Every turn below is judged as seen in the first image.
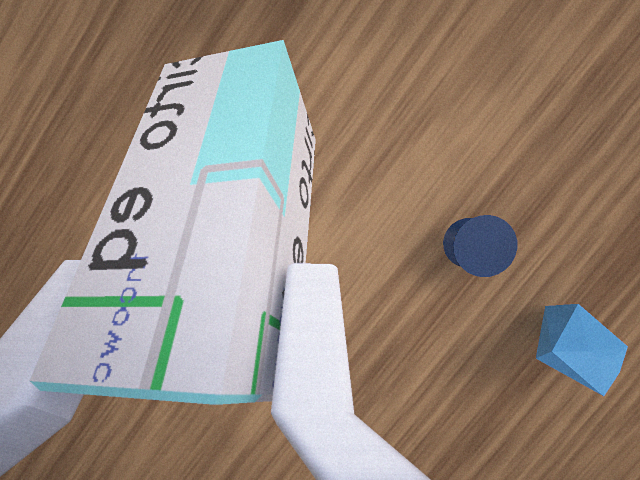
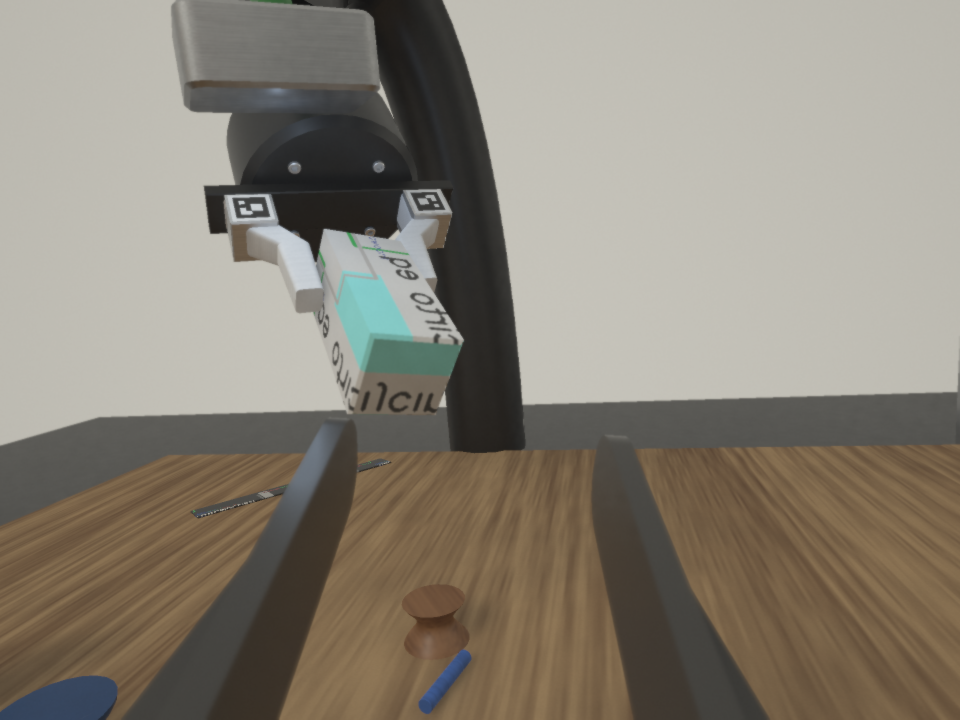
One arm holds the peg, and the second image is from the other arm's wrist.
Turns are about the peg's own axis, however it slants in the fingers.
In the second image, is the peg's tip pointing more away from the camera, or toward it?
Toward

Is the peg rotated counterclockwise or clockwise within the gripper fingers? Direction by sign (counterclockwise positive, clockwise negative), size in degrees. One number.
12

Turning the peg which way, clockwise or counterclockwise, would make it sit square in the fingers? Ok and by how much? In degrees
12 degrees clockwise
